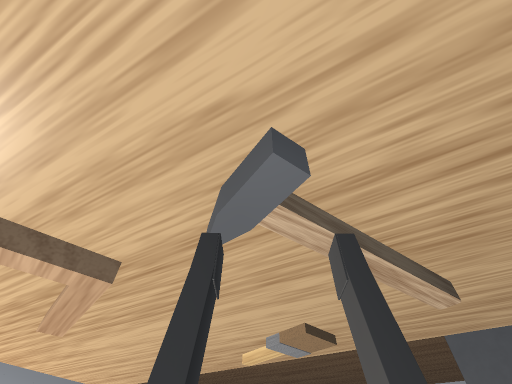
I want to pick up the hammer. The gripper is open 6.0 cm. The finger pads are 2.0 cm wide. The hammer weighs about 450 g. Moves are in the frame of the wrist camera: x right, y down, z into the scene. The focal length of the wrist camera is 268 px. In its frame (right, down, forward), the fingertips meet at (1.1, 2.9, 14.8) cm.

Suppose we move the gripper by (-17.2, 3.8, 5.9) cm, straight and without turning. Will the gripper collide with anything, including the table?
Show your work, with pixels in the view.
Path of the gripper's tip: (276, 244) to (48, 278)
Height above the table: 4.7 cm to 3.1 cm
Nothing is in the way.
Answer: No.
